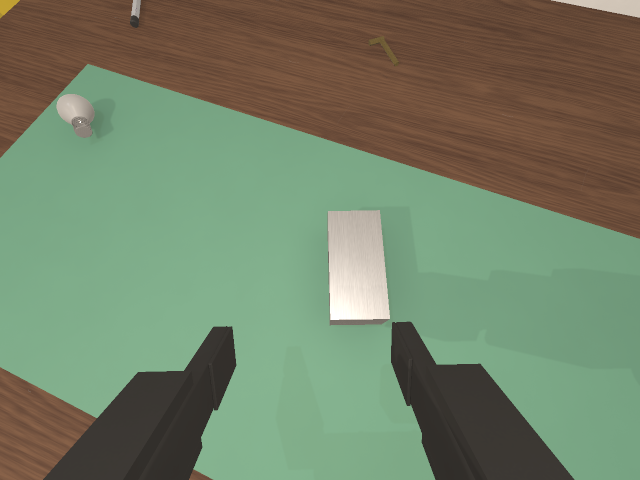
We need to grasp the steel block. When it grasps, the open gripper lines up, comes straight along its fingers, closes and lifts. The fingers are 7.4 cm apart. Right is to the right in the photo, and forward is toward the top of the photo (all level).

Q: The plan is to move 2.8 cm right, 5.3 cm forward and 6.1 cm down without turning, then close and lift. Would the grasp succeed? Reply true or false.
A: true

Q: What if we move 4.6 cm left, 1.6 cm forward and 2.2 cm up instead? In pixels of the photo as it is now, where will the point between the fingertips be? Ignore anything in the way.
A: (203, 301)

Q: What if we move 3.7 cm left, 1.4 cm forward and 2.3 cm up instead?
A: (222, 305)
